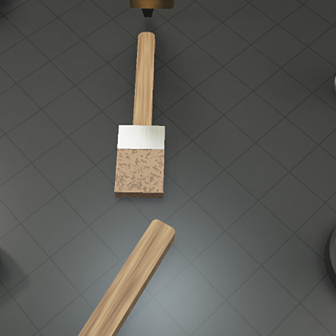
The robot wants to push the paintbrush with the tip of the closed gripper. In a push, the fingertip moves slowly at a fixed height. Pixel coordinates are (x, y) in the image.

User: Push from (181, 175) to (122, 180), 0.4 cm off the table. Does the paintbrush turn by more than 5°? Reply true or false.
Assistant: true

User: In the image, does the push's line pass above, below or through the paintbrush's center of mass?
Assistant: Below it
